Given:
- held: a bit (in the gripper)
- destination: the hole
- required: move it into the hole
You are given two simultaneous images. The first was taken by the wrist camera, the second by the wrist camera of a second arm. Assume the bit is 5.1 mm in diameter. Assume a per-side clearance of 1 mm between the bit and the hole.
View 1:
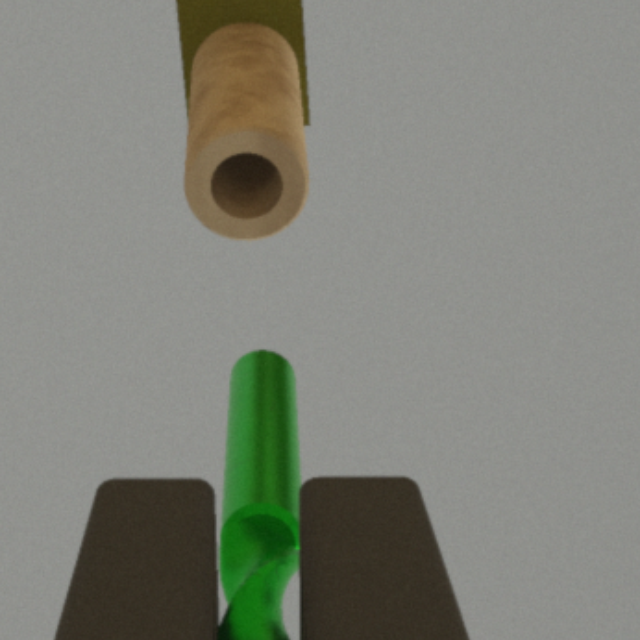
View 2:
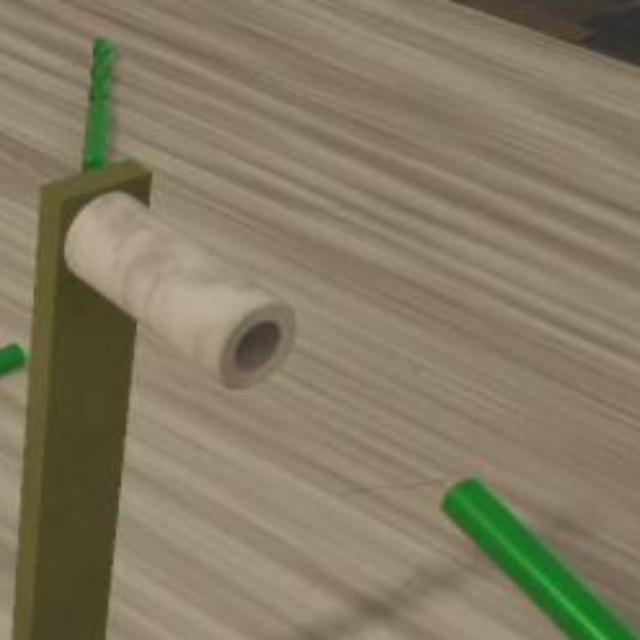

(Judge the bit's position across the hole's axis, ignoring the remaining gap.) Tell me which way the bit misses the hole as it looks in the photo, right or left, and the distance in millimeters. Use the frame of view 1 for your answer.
Right, 1.0 millimeters
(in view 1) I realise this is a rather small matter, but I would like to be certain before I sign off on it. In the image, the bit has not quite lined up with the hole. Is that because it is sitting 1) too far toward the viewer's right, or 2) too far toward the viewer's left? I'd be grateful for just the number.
1
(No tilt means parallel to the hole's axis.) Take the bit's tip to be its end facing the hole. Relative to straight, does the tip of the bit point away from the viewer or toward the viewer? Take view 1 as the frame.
away
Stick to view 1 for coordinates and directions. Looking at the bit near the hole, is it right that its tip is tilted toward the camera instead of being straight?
No
